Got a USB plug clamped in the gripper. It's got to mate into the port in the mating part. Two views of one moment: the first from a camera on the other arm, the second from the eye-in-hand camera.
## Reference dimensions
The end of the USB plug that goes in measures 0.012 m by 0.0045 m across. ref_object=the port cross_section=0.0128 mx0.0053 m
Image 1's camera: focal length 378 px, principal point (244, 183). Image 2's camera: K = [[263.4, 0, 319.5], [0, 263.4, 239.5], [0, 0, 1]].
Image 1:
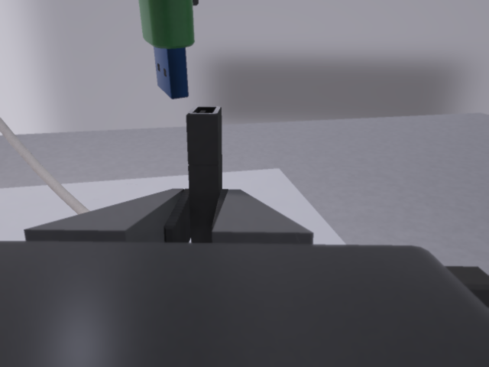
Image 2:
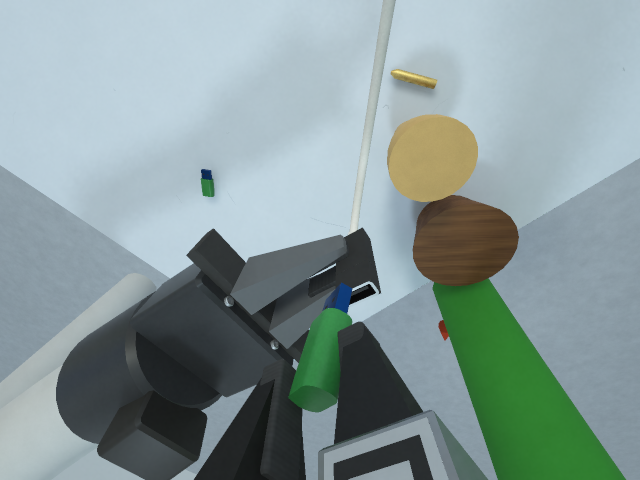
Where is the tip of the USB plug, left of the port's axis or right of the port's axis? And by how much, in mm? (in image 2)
left, 7.0 mm
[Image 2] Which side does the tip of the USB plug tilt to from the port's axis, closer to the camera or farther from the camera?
closer
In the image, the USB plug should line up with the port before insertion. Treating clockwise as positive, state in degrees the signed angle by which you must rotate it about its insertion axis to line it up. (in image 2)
+28°
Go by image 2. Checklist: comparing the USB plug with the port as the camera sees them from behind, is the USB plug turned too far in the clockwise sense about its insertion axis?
No
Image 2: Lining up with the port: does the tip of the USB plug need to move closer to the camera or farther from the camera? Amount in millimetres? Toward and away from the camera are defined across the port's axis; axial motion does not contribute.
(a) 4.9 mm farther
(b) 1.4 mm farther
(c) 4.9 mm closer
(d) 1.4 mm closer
a
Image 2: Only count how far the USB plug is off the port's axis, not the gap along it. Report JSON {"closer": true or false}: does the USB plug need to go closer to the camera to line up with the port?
{"closer": false}
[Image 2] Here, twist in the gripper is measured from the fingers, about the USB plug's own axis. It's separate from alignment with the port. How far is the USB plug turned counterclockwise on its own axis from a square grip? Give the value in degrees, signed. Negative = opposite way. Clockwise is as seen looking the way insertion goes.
28
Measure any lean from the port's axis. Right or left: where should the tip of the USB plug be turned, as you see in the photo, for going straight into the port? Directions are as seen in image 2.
left
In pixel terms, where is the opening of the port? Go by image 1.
(205, 109)
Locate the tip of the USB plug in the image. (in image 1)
(172, 91)
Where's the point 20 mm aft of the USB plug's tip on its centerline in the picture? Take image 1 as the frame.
(165, 5)
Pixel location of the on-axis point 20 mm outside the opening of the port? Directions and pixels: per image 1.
(203, 29)
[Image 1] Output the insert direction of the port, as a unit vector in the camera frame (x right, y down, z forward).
[-0.01, 0.95, 0.32]
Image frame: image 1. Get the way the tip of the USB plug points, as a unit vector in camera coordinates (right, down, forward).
[-0.01, 0.85, 0.52]
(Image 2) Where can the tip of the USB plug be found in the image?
(338, 294)
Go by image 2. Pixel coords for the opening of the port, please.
(358, 295)
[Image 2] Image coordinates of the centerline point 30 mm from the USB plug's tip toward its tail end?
(317, 378)
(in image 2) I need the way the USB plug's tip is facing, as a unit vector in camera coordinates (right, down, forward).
[0.24, -0.59, 0.77]
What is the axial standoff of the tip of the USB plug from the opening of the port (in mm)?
5.0 mm
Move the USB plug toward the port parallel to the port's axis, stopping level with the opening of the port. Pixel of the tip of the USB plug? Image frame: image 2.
(338, 285)
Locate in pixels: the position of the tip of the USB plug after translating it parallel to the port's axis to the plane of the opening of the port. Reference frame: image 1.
(173, 111)
